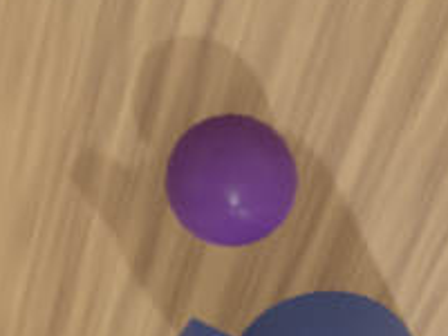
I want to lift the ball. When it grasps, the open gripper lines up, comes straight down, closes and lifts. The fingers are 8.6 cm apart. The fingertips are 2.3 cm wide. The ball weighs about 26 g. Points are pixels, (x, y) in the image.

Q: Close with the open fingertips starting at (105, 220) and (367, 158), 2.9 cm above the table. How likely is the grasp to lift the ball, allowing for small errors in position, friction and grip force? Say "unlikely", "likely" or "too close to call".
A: too close to call
